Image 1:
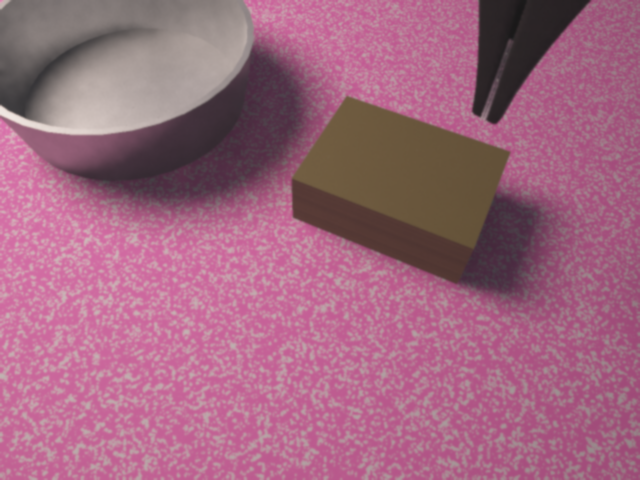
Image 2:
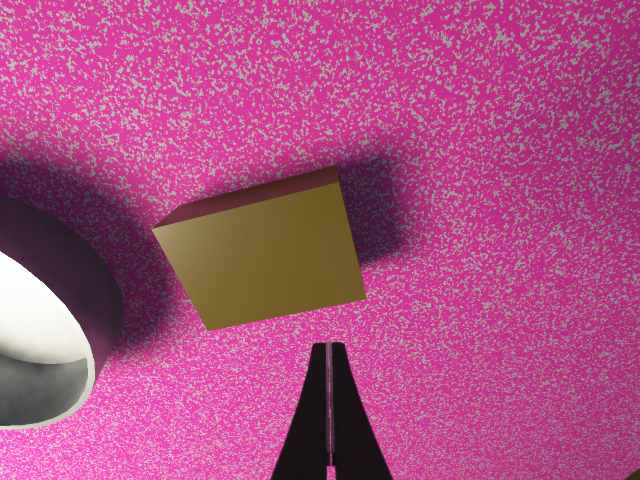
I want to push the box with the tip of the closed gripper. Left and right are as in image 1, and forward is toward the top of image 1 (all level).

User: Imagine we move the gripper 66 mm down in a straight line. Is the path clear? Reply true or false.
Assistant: false
